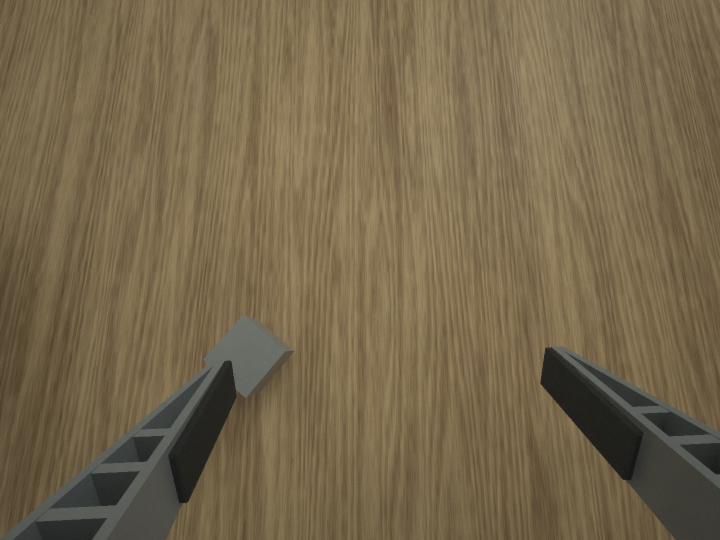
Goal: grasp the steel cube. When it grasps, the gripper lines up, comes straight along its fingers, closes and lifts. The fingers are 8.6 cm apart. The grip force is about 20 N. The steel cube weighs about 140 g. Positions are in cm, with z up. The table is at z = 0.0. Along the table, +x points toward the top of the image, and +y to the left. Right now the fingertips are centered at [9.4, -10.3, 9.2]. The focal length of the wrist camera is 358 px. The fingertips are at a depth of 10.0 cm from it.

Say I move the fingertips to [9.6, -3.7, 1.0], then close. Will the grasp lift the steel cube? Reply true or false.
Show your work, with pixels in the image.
Open fingertips: [157, 361] and [329, 354]
Their height above the table: 1.0 cm
Way in: clear.
The fingers overlap it by 2.3 cm from their tips.
Width at the pads: 3.6 cm
Once gripped, the pads press on it head-on.
Weight: about 140 g
Center of mass: [252, 355]
The pads can hold that.
Answer: true

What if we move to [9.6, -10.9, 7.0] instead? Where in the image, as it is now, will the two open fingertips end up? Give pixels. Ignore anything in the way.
[274, 367] and [527, 357]

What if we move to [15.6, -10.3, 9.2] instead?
[250, 175] and [519, 167]

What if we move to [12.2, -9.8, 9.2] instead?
[227, 280] and [518, 270]

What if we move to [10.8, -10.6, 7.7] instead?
[262, 329] and [522, 319]

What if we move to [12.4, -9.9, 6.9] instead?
[251, 287] and [488, 279]
